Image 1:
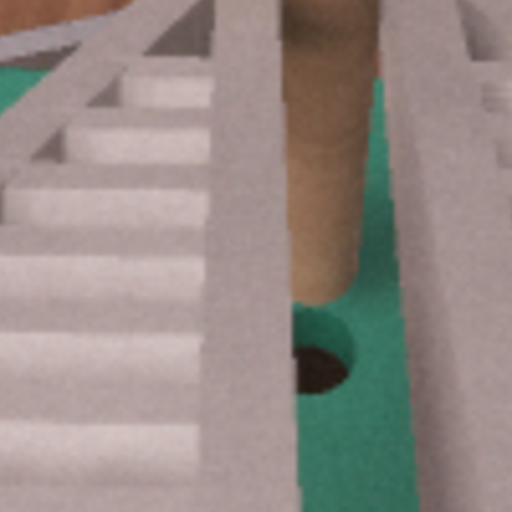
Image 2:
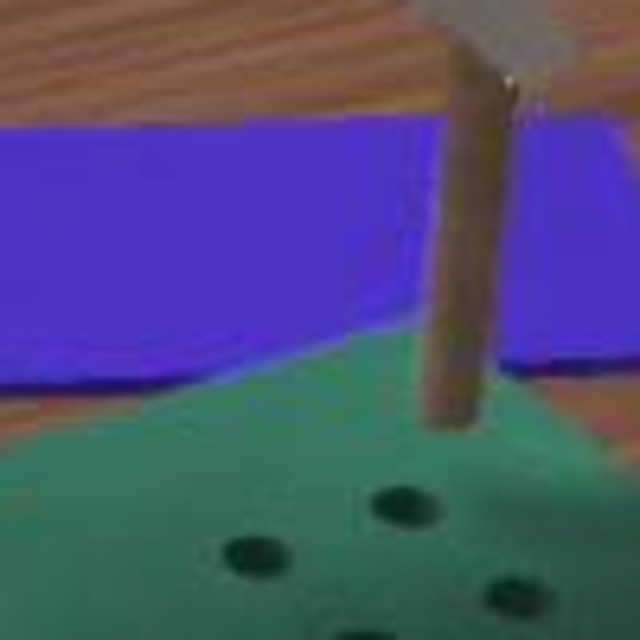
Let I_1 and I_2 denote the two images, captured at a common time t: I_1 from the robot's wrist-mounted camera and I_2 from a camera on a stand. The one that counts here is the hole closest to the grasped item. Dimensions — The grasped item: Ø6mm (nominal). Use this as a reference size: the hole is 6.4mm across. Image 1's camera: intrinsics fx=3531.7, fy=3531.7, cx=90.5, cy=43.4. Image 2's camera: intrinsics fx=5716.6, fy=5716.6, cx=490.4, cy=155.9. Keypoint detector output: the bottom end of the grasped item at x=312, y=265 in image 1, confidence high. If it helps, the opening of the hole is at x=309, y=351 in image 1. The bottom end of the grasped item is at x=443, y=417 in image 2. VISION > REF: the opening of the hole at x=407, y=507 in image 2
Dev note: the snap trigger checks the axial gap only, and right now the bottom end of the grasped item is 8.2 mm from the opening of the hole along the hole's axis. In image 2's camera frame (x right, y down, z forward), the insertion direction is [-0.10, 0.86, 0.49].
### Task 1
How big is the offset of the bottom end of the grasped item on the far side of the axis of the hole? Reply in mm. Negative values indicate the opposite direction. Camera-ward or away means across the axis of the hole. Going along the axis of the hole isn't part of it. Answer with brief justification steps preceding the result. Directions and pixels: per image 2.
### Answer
Image 2: bottom at x=443, y=417, hole at x=407, y=507
Image 1: bottom at x=312, y=265, hole at x=309, y=351
Let g be the gap along the axis, d the offset away from image 2's camera, and s the offset to the right in image 2
s ≈ 2.2 mm
In image 2 it looks 7.9 mm out along the axis: 0.84 g + 0.55 d = 7.9
In image 1 it looks -0.2 mm across the axis (right is positive): -0.79 d + 0.62 s = -0.2
Solving: g = 8.1 mm, d = 2.0 mm
So: 2.0

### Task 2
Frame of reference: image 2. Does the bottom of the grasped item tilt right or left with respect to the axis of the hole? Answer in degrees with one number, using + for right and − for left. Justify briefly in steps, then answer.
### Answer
Bottom at x=443, y=417
30 mm back along its center line: x=478, y=111
If it were straight, that would be at x=478, y=111
The difference has a component of 0.0 px right
At about 12.09 px/mm, that's 0.0 / 12.09 = 0.0 mm
Its upper end leans asin(0.0 / 30) = 0° that way
So: 0

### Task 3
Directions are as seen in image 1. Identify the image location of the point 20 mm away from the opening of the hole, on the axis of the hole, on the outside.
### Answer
x=316, y=235

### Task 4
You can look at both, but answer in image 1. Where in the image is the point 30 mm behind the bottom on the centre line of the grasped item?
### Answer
x=324, y=67

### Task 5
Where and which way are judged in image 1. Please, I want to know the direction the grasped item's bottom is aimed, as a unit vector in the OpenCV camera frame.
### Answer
[0.03, 0.44, 0.90]

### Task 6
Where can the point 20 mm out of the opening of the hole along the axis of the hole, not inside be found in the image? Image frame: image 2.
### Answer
x=430, y=308

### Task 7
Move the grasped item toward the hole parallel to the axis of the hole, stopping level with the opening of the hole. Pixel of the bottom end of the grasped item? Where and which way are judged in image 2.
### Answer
x=434, y=497

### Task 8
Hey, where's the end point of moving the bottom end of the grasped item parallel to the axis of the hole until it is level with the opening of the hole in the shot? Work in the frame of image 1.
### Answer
x=309, y=312
